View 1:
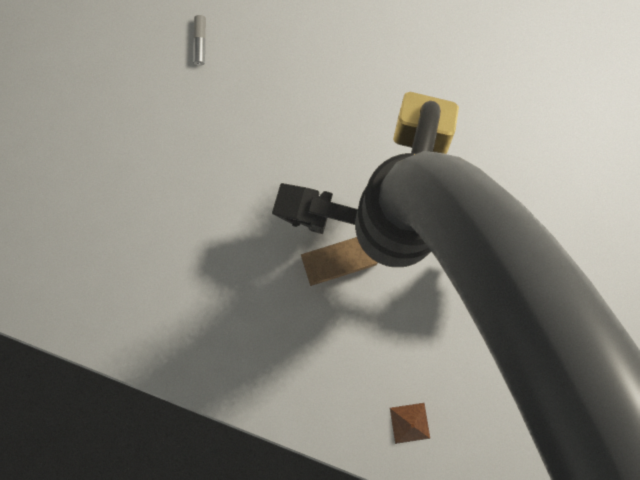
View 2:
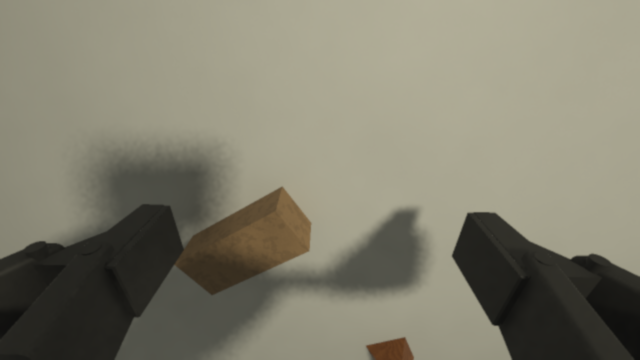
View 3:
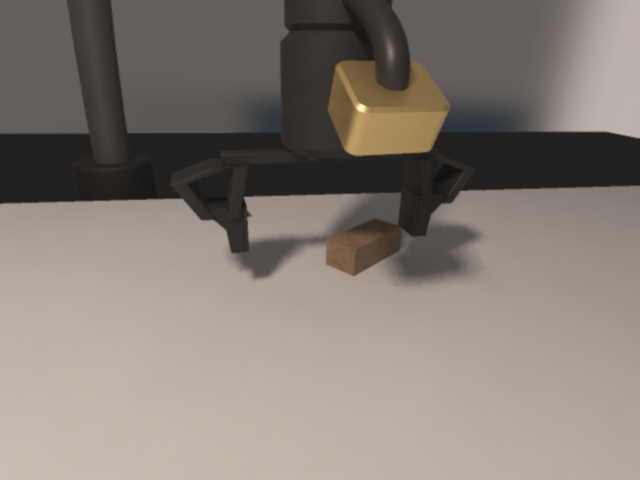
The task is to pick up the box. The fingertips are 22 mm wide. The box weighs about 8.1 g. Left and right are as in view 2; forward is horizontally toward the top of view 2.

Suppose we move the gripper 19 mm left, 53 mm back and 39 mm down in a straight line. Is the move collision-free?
No.
